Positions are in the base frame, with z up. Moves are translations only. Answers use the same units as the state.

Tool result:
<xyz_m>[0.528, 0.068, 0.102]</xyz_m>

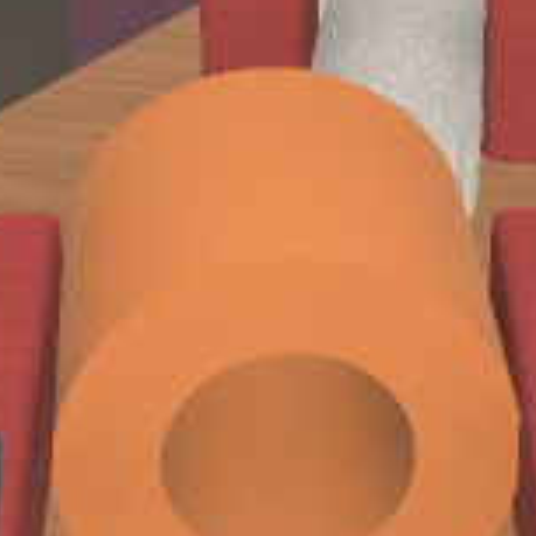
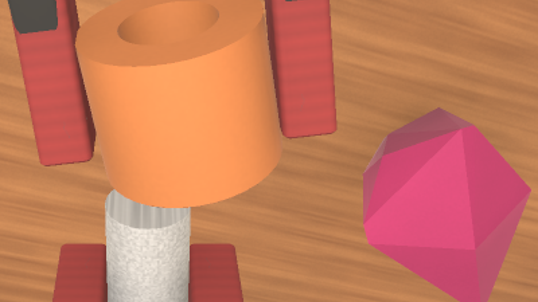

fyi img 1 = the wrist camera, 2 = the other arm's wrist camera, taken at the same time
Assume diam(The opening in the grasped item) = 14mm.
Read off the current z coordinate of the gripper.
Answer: 0.102 m
